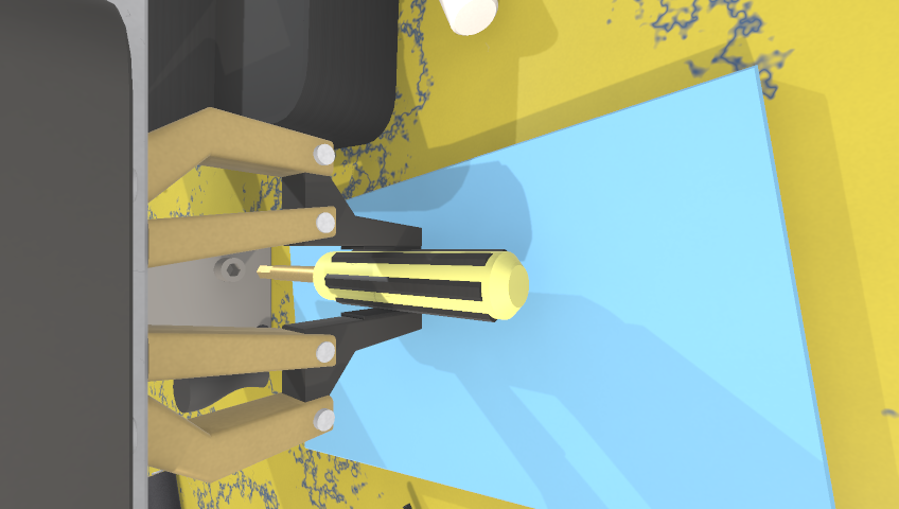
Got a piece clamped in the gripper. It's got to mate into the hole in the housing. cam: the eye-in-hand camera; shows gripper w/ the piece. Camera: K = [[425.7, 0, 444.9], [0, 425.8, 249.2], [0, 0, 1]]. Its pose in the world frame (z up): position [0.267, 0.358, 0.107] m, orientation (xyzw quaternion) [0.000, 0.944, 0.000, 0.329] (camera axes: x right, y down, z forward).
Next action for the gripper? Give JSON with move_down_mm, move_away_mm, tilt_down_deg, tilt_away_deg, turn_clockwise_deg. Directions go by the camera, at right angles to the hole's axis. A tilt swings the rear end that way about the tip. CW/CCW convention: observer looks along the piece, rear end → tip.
{"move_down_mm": 0.0, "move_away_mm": 0.0, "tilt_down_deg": 0, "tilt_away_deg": 0, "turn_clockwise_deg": 0}

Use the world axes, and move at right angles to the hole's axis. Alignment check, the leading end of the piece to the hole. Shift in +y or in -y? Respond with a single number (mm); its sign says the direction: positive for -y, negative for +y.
0.0

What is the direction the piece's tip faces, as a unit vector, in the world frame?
[1.00, 0.00, 0.00]

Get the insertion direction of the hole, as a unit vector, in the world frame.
[1.00, 0.00, 0.00]

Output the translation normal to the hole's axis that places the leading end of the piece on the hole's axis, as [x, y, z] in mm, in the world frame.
[0.0, 0.0, 0.0]

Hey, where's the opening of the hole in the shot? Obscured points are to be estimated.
x=233, y=269

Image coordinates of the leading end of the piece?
x=262, y=271

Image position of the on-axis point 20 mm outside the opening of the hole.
x=257, y=271

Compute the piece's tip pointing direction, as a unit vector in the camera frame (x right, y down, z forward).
[-0.78, 0.00, 0.62]

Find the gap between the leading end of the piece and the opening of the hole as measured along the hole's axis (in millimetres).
23.9

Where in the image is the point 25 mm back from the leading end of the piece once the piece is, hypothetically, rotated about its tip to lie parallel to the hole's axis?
x=299, y=273

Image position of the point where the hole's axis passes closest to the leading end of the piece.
x=262, y=271

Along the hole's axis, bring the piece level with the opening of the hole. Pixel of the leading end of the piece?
x=233, y=269

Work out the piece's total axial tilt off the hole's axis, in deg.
0
